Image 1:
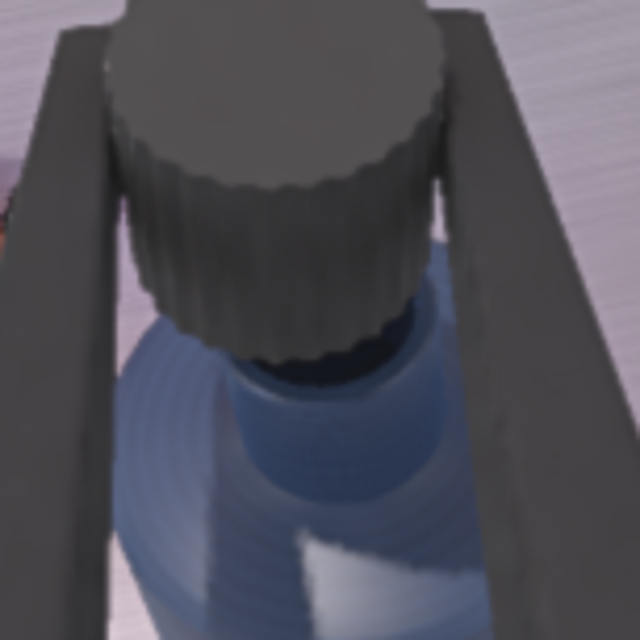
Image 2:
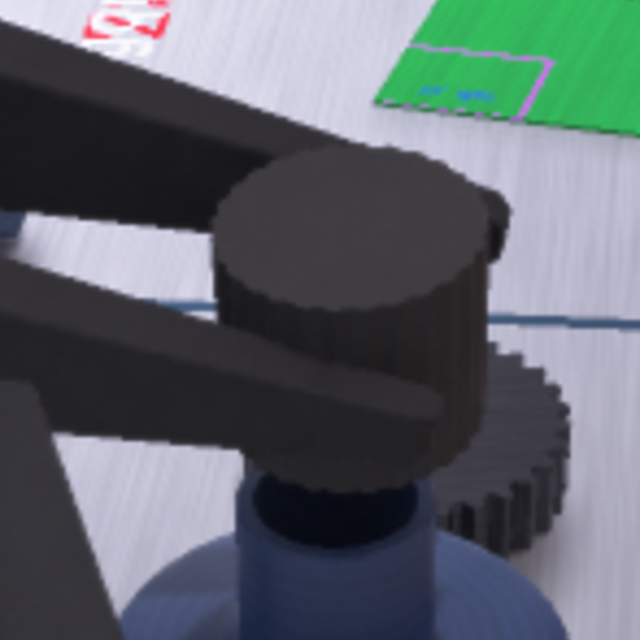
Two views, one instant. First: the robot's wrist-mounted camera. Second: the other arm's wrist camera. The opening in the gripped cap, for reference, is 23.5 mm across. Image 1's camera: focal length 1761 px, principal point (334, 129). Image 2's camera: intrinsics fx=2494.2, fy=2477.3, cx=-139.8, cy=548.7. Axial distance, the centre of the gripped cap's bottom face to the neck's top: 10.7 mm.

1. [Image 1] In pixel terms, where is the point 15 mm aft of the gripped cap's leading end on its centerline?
(277, 129)
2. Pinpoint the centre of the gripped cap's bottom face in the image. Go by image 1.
(281, 234)
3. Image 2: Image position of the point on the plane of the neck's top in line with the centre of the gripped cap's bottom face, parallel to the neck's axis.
(353, 483)
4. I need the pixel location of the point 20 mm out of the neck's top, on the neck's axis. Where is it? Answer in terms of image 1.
(301, 180)
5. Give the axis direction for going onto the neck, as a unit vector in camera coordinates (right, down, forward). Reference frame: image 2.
[0.12, 0.77, 0.62]
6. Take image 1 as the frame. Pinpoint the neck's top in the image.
(323, 307)
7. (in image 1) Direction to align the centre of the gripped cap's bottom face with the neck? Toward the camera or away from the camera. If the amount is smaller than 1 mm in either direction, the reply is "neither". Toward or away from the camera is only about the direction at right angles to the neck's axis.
toward
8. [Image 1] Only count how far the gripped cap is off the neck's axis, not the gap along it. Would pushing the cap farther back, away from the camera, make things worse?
Yes
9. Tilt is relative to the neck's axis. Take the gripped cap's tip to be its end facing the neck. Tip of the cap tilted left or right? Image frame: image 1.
Left
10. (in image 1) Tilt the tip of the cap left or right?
Right
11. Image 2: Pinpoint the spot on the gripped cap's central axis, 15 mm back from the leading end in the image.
(350, 297)
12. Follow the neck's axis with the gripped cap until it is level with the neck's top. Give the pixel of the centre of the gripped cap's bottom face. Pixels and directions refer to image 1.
(294, 298)
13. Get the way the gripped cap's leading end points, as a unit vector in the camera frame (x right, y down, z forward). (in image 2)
[0.16, 0.71, 0.68]
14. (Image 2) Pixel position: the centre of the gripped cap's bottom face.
(353, 405)
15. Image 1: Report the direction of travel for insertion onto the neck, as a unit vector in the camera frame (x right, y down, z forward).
[0.09, 0.63, 0.77]
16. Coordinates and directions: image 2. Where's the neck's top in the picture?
(335, 497)
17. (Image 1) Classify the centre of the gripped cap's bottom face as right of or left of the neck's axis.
left
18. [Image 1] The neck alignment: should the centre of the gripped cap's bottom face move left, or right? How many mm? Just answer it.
3 mm right
